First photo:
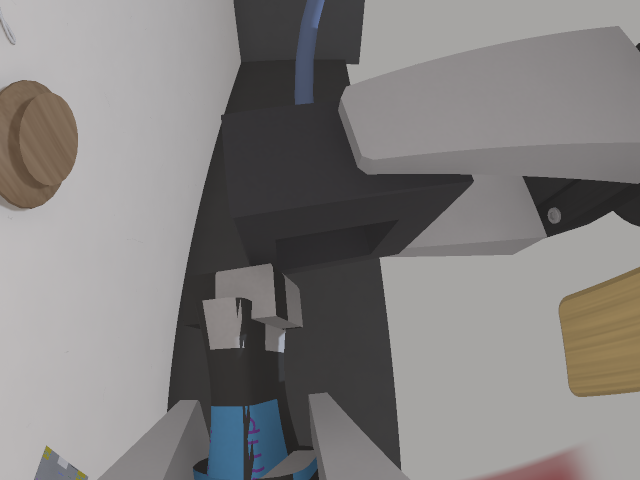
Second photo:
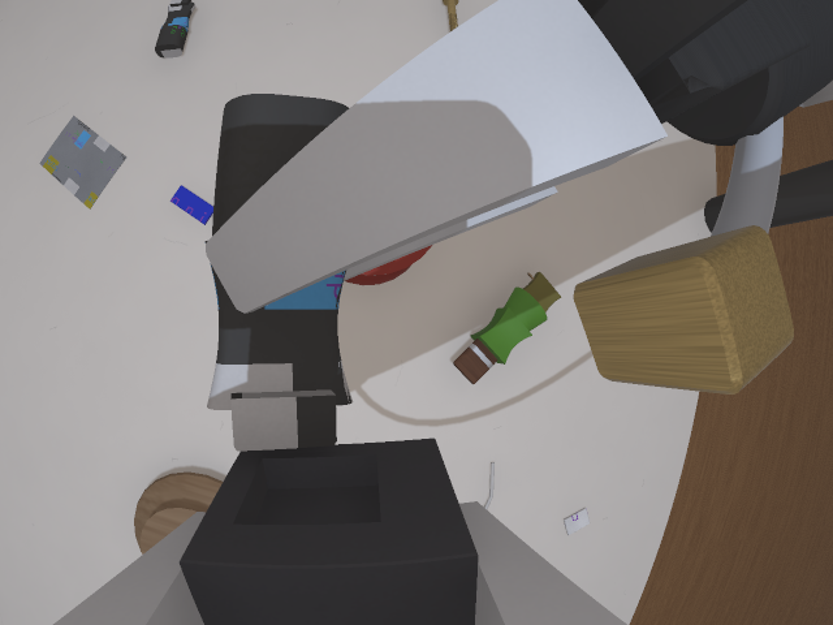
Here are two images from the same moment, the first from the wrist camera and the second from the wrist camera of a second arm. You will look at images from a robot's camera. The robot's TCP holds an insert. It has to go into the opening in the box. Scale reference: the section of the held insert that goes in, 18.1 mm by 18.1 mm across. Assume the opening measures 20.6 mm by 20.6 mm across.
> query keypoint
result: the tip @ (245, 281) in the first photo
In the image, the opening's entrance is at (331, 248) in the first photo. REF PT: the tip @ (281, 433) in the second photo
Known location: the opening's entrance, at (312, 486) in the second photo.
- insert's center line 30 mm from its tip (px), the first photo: (256, 431)
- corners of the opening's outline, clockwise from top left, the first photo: (275, 239), (399, 219), (370, 254), (278, 271)
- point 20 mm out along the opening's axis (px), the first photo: (355, 354)
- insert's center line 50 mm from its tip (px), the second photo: (283, 170)
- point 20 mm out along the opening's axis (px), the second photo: (297, 363)
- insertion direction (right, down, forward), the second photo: [0.04, 0.99, 0.15]
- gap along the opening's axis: 2 mm
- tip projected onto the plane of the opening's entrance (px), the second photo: (282, 441)
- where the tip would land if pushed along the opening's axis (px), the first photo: (244, 273)

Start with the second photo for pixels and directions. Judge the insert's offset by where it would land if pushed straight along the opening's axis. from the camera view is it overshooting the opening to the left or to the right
to the left

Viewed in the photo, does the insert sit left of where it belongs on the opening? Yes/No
Yes

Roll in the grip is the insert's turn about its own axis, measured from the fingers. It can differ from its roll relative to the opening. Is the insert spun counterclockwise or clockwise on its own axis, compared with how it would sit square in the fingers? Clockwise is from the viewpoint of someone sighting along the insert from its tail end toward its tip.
counterclockwise

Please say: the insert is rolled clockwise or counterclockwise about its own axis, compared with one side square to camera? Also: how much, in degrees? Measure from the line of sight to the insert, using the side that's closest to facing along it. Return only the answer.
counterclockwise, 5°

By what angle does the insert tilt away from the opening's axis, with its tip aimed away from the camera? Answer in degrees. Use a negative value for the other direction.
-5

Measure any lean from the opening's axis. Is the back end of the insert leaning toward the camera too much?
No

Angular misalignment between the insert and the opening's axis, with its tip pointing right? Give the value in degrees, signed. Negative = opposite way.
-5

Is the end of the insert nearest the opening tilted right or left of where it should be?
left

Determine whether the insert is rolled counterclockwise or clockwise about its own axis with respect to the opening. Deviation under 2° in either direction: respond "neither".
counterclockwise

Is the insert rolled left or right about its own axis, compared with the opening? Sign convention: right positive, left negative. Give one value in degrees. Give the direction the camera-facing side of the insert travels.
16

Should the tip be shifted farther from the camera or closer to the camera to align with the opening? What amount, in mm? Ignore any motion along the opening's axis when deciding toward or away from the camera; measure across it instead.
closer, 19 mm

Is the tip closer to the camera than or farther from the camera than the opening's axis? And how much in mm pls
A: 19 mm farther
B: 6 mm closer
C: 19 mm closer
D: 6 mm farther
A
